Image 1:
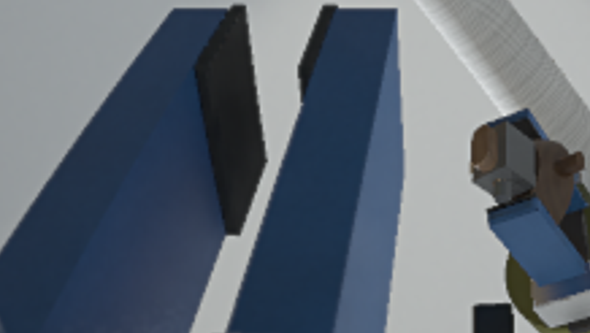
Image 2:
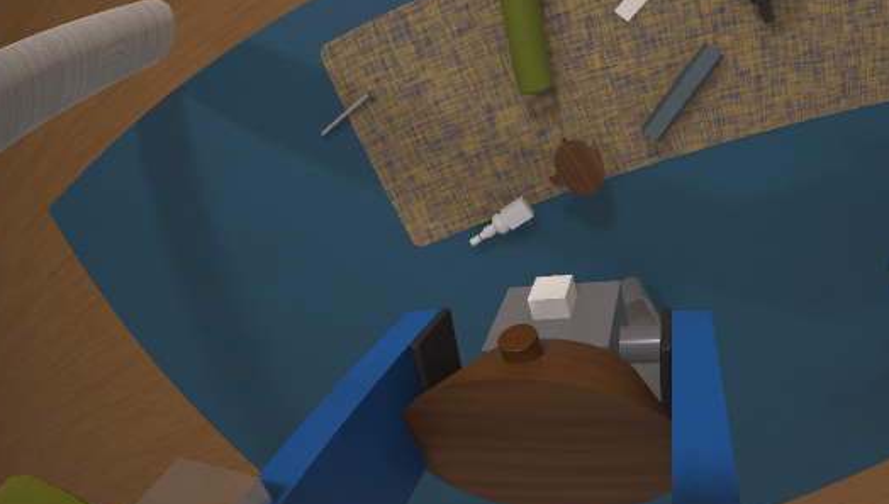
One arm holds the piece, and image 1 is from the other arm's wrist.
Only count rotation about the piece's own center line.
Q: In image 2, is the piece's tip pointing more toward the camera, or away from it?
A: away
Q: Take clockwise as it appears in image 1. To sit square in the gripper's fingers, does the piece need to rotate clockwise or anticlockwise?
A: anticlockwise
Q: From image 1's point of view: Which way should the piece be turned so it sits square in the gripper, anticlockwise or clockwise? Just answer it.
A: anticlockwise
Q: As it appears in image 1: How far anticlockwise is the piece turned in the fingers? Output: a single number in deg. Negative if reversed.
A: -5.1
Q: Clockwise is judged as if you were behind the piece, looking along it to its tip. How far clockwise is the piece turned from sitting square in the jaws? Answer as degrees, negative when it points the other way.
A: -5.1
